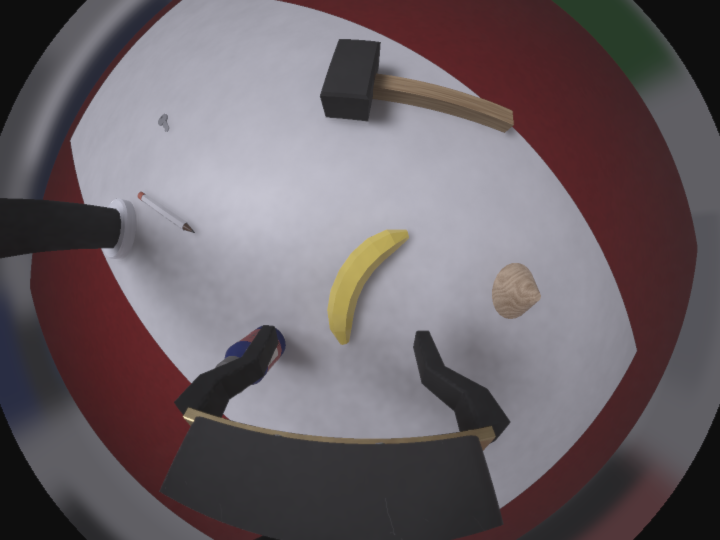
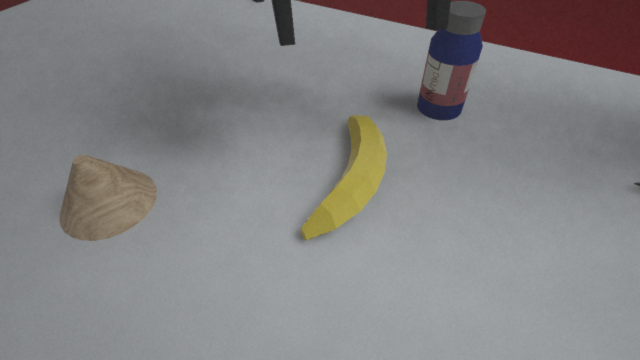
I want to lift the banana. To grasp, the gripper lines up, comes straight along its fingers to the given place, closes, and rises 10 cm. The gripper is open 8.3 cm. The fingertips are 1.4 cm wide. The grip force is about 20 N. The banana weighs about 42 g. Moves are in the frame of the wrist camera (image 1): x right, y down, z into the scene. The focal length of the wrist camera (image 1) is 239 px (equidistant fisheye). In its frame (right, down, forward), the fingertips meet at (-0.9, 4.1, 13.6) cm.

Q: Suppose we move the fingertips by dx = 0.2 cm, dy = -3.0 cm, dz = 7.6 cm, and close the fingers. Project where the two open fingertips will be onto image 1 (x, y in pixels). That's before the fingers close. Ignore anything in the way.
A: (306, 280) and (398, 283)

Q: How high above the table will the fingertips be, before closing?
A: 1.7 cm

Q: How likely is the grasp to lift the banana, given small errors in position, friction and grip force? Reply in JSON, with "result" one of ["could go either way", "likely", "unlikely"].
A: {"result": "could go either way"}
